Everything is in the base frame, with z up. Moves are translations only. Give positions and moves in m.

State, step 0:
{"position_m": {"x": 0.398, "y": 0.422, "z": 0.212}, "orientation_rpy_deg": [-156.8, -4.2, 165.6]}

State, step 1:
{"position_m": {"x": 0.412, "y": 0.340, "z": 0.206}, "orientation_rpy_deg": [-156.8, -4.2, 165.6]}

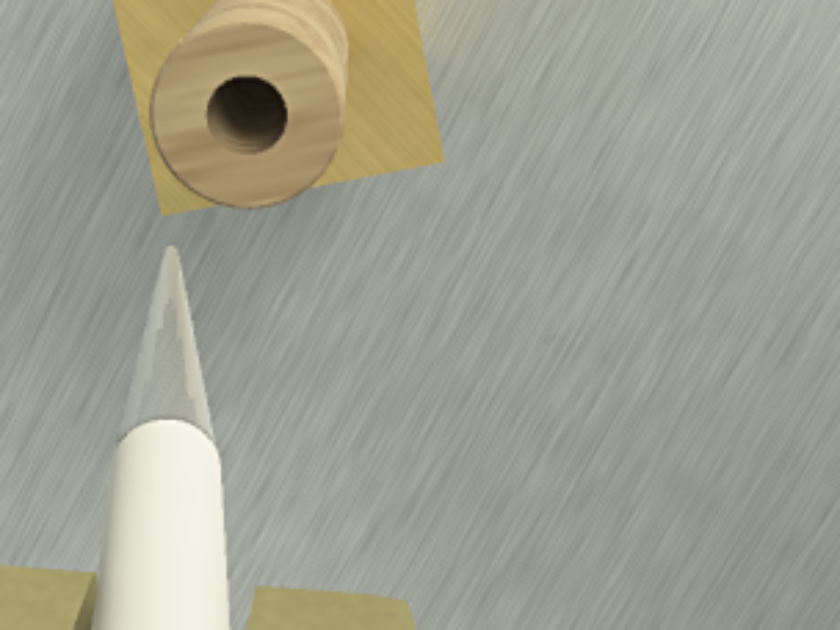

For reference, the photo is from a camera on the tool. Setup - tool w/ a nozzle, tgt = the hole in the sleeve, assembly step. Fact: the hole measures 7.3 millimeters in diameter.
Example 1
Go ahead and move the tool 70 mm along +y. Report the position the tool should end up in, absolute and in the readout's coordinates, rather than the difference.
{"x": 0.412, "y": 0.410, "z": 0.206}

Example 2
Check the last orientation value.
[-156.8, -4.2, 165.6]
